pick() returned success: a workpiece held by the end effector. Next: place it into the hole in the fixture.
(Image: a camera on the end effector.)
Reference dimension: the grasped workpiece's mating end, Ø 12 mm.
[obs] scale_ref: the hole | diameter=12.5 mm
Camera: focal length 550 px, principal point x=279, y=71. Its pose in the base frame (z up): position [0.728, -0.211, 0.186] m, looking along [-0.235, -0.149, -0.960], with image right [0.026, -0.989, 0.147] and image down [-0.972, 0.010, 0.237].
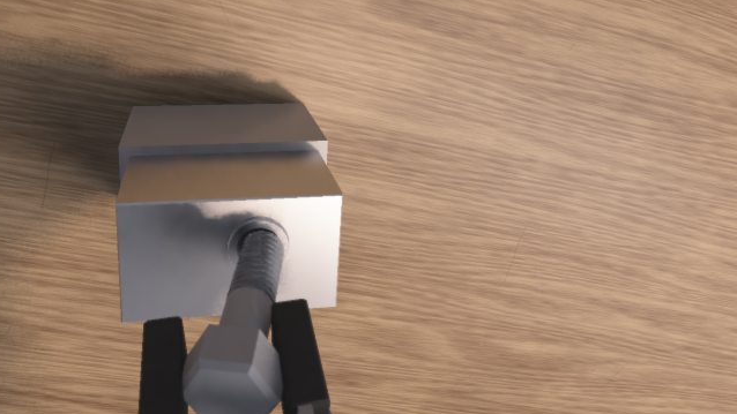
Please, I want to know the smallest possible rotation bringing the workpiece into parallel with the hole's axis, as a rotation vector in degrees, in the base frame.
[16, 9, 0]
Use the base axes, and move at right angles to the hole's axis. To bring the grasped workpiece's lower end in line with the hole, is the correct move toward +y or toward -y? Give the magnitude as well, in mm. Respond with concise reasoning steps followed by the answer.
Move to the right ≈ -1.4 mm, along [0.20, -0.98, 0.00]
Move further from the camera ≈ 0.9 mm, along [-0.98, -0.20, 0.00]
y: -1.4 × -0.98 + 0.9 × -0.2 = 1.2 mm
Final answer: +y, 1.2 mm
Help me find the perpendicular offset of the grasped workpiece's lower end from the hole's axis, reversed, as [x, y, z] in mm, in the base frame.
[-1.2, 1.2, 0.0]
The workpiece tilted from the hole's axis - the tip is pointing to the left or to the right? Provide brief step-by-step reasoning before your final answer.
Tip at x=263, y=247
30 mm back along its center line: x=242, y=335
If it were straight, that would be at x=280, y=320
The difference has a component of 40.6 px to the left
At about 4.48 px/mm, that's 40.6 / 4.48 = 9.1 mm
Its tail end leans asin(9.1 / 30) = 18° that way, so its tip points to the right
Final answer: Right
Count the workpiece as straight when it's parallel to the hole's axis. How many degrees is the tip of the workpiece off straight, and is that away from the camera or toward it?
5°, toward the camera
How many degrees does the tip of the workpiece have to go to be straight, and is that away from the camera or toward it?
5°, away from the camera
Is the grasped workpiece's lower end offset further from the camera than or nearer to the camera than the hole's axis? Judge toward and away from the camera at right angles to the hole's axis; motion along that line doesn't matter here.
Nearer
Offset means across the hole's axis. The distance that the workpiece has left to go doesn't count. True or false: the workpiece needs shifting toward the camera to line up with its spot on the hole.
False
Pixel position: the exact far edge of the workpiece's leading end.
x=267, y=264
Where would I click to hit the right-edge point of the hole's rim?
x=280, y=242
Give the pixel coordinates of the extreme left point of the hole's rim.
x=236, y=253
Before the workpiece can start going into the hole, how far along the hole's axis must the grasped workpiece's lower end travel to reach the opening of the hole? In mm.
1.9 mm
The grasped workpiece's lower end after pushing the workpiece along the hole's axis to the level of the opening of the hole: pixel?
x=263, y=243
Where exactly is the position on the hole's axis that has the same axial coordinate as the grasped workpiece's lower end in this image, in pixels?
x=259, y=251
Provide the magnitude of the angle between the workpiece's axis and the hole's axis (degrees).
18 degrees
